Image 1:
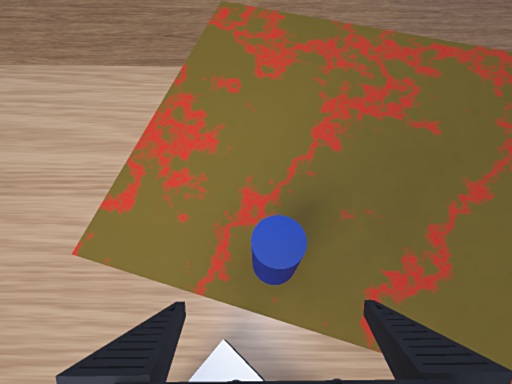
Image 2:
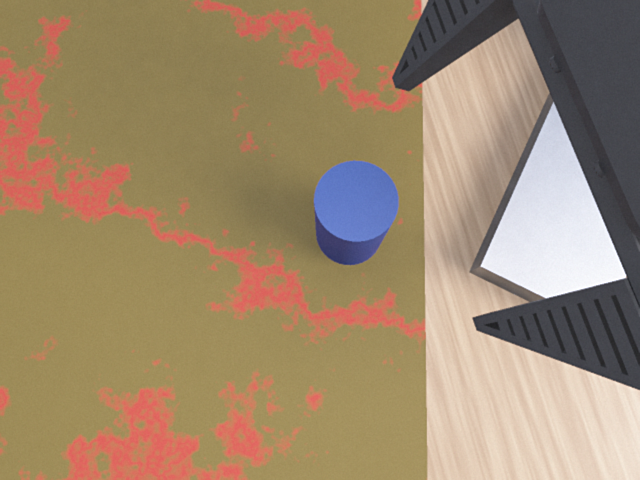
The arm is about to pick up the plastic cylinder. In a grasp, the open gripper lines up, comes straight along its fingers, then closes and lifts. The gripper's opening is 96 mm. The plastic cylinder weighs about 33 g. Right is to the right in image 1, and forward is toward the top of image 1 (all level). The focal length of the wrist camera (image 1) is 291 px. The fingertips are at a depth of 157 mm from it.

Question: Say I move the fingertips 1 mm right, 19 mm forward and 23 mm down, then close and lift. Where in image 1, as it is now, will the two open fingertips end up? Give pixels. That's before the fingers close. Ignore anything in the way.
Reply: [197, 280] and [348, 279]

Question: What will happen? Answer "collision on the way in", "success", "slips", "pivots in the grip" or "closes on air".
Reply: slips

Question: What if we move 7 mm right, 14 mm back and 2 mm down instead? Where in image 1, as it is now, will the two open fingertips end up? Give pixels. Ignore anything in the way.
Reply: [197, 338] and [381, 336]

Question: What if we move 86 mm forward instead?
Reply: [199, 172] and [342, 171]

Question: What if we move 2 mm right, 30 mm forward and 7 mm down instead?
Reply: [197, 257] and [355, 255]

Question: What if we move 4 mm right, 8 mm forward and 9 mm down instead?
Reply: [197, 295] and [363, 293]

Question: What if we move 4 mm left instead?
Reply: [177, 309] and [355, 307]

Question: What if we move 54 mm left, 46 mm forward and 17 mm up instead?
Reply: [92, 217] and [264, 216]

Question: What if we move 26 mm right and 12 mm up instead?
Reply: [231, 306] and [422, 305]
